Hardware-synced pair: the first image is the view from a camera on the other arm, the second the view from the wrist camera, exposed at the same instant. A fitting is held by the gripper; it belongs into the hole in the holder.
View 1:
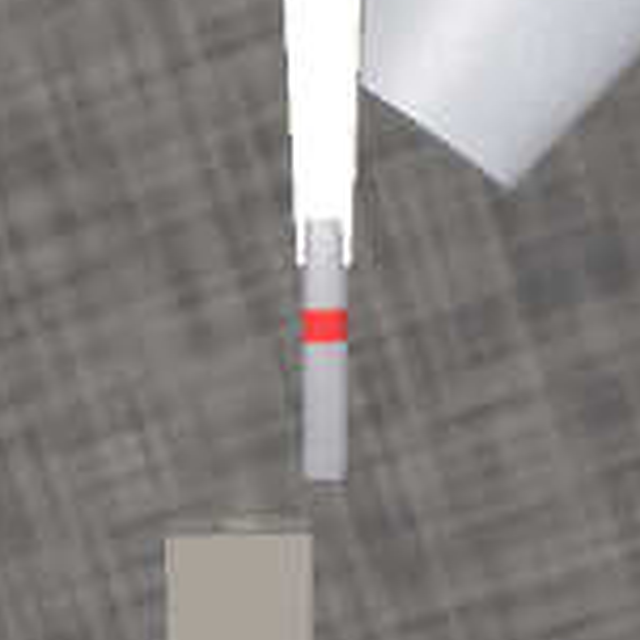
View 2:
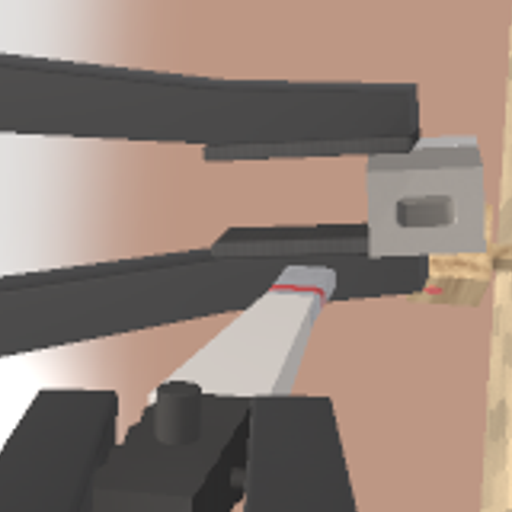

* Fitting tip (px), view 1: (326, 471)
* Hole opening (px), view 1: (239, 525)
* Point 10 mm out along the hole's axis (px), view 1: (238, 398)
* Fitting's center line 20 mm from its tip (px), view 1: (326, 181)
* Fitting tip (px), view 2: (310, 277)
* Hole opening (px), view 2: (426, 212)
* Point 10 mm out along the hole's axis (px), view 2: (427, 229)
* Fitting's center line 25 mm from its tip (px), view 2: (273, 334)
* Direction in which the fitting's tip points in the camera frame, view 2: [0.18, -0.24, 0.95]
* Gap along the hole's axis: 5.3 mm
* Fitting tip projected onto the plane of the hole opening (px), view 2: (312, 267)
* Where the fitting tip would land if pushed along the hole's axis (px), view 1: (326, 545)
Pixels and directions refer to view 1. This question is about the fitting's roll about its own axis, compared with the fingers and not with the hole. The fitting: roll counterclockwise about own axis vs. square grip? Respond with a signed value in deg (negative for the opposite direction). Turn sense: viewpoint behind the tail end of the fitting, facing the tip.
0
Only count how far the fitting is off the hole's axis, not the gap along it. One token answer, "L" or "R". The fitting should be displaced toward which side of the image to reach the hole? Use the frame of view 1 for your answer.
L
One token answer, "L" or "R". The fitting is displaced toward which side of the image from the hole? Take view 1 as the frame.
R
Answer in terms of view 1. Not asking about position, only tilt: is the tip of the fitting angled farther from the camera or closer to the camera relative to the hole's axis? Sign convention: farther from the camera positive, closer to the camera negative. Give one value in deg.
7
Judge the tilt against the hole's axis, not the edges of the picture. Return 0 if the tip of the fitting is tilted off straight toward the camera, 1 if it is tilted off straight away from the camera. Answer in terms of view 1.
1
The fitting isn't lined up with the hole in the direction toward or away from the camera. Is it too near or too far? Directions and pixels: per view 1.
Too near
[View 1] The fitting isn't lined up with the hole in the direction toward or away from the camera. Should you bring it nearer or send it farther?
Farther
